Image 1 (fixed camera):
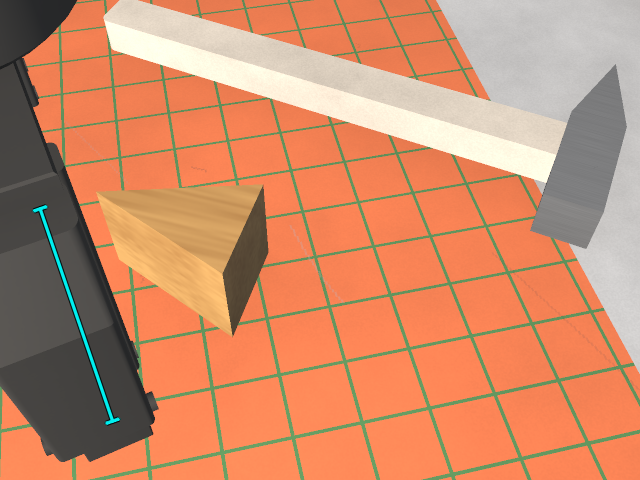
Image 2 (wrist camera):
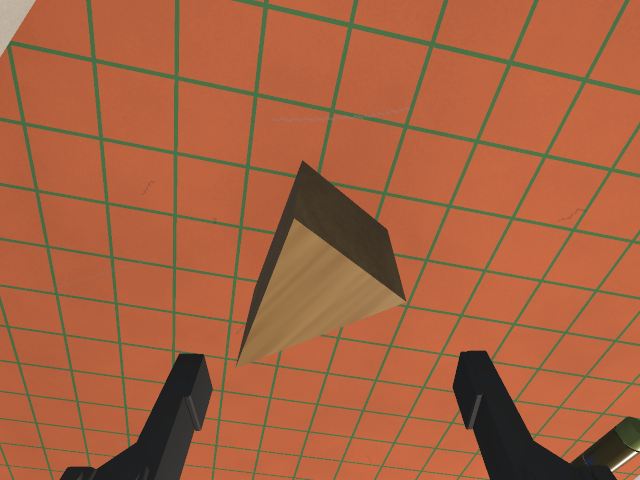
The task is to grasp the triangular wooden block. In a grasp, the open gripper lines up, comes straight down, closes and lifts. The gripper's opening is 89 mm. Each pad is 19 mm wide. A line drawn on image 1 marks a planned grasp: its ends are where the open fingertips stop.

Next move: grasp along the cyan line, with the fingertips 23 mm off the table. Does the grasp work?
No.
